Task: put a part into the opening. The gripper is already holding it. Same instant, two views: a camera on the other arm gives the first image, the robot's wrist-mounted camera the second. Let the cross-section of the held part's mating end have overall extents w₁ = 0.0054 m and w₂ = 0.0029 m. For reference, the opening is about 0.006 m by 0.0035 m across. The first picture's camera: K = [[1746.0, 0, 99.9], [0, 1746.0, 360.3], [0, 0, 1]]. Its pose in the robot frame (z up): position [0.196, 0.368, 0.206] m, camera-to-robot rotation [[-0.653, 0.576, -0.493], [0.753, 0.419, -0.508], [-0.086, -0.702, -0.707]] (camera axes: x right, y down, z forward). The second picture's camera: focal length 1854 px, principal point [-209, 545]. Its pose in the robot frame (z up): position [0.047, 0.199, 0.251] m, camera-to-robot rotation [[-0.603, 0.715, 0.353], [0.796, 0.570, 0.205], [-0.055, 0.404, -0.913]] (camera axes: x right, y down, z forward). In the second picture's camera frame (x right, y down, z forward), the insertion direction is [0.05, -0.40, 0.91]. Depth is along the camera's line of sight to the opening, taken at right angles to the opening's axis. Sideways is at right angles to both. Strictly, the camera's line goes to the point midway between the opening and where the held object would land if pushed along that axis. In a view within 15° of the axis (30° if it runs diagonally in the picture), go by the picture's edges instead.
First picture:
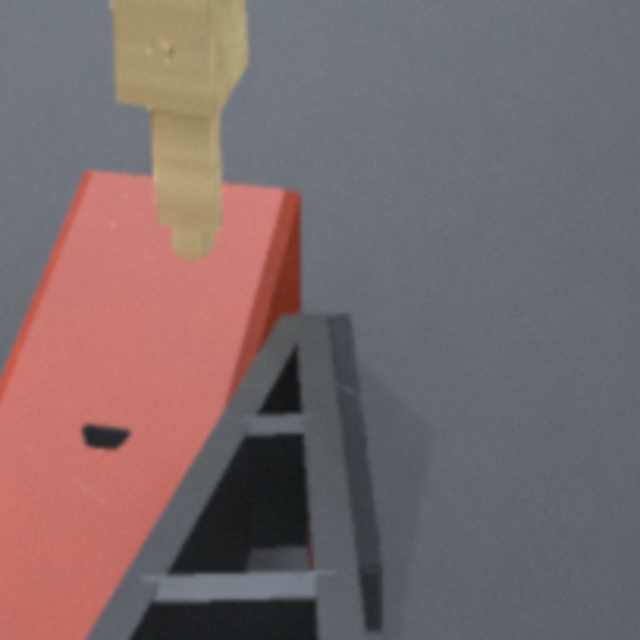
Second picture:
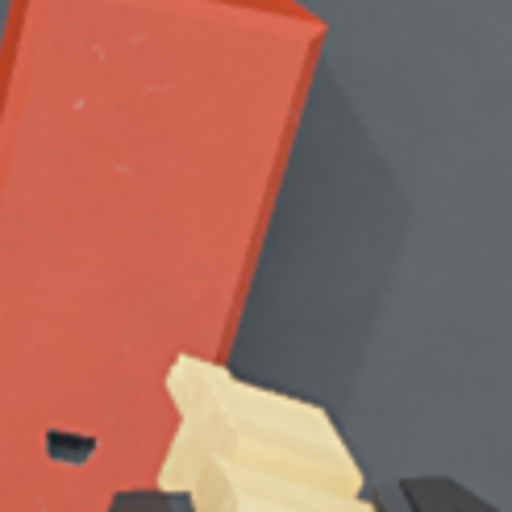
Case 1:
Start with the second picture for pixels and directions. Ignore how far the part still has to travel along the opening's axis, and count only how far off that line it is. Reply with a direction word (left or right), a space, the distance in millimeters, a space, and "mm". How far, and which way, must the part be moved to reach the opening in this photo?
left 15.8 mm

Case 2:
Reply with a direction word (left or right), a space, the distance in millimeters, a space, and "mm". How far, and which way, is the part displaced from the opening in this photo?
right 15.8 mm

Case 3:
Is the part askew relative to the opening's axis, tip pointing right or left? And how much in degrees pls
1° left

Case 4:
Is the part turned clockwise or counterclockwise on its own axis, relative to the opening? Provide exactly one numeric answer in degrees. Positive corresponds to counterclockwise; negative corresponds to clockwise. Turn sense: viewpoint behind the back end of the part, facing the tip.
-7

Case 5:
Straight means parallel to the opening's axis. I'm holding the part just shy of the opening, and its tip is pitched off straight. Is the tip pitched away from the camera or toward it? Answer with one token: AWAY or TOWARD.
AWAY

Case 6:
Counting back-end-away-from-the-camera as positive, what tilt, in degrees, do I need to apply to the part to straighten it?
2 degrees

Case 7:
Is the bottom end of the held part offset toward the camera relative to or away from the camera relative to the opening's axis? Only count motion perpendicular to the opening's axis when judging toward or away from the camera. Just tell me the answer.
Toward

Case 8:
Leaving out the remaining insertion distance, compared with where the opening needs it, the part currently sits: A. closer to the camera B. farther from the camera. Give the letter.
A
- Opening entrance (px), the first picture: [104, 437]
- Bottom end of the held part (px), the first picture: [191, 253]
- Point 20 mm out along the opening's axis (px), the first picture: [89, 320]
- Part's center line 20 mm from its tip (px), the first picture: [184, 117]
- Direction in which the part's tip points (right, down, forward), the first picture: [0.07, 0.73, 0.68]
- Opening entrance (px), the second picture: [69, 448]
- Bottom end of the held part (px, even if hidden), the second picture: [197, 372]
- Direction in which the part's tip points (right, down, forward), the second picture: [0.05, -0.37, 0.93]
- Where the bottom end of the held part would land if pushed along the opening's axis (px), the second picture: [175, 326]
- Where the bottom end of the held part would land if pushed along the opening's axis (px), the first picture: [197, 349]

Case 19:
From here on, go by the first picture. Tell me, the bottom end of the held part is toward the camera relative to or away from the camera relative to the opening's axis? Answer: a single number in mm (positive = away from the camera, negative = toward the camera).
13.7

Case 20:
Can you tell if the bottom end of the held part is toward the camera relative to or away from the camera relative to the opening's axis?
Away
